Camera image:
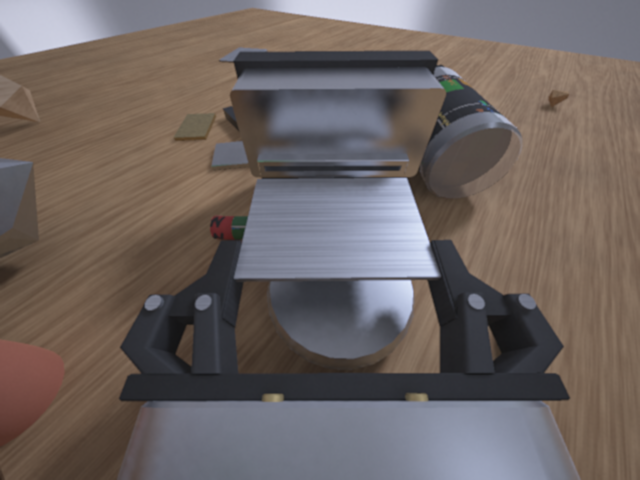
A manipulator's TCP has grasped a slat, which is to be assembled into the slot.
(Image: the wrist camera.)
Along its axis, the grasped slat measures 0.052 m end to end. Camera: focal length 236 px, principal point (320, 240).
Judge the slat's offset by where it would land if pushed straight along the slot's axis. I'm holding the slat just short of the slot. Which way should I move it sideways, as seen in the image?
Right.

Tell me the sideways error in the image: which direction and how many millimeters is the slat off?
Left, 1 mm

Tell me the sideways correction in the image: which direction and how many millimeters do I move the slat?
Right, 1 mm

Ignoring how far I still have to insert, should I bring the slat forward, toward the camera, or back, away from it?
I should bring it back.
